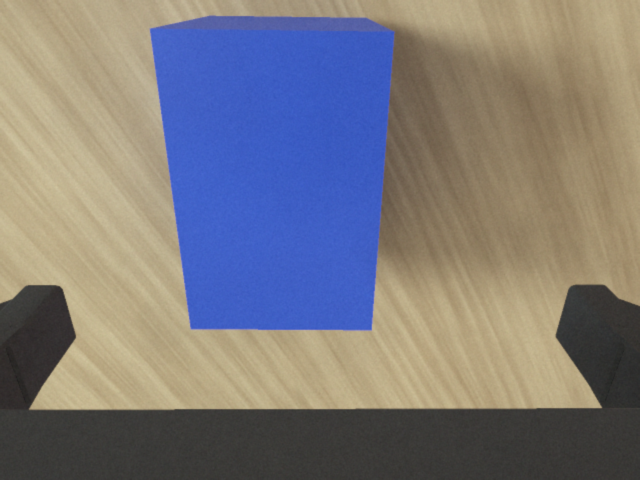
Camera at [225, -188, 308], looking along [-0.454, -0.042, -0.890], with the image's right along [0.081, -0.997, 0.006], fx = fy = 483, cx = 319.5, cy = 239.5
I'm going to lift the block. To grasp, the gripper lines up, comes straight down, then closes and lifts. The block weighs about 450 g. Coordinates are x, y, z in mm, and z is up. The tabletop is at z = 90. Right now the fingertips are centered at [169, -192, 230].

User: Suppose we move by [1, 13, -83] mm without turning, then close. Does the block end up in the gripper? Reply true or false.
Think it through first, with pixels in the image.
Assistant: Open fingertips: [141, 167] and [417, 167]
Their height above the table: 57 mm
Way in: clear.
The fingers overlap it by 23 mm from their tips.
Width at the pads: 63 mm
Once gripped, the pads press on it head-on.
Weight: about 450 g
Center of mass: [285, 162], 4 mm horizontally from the middle of where it's gripped
The pads can hold that.
Answer: true

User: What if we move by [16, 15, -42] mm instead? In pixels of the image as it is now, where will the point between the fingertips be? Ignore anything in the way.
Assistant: [264, 163]

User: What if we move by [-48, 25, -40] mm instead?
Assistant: [226, 356]

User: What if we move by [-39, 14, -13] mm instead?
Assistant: [249, 404]

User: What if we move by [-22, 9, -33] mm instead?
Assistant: [276, 304]

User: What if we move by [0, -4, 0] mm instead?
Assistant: [338, 313]

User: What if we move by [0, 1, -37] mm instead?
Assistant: [313, 229]

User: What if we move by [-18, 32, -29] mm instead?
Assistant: [189, 294]

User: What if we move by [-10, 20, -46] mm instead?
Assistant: [246, 242]
